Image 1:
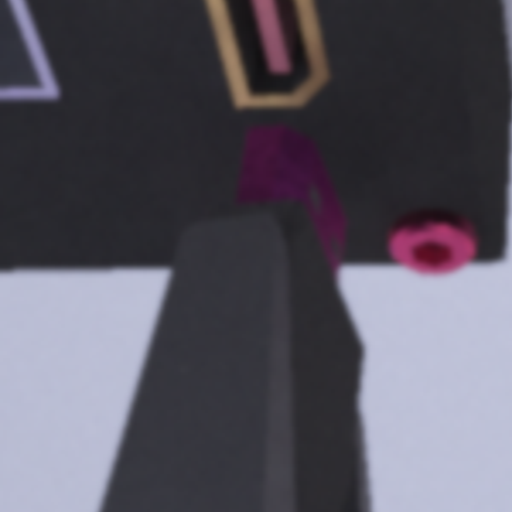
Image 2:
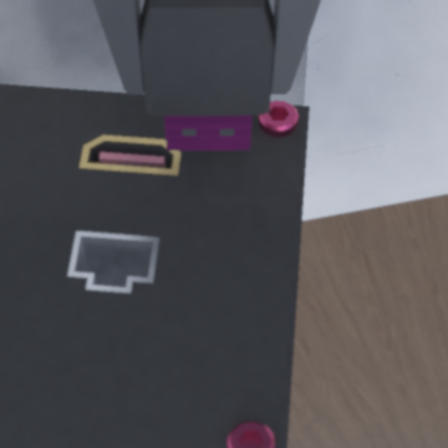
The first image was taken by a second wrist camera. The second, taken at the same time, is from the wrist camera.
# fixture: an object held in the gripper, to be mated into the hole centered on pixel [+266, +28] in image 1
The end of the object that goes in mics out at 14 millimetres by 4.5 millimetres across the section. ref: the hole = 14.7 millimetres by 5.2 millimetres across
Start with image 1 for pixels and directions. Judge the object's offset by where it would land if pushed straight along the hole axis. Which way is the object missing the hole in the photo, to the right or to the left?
It's missing it to the right.
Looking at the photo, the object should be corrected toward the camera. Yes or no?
Yes
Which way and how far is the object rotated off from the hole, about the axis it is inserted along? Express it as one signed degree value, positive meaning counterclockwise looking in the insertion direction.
+6°
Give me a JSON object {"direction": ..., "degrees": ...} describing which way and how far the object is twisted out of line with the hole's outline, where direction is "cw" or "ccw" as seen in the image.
{"direction": "ccw", "degrees": 6}
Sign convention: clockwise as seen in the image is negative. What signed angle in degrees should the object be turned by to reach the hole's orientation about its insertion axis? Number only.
-6
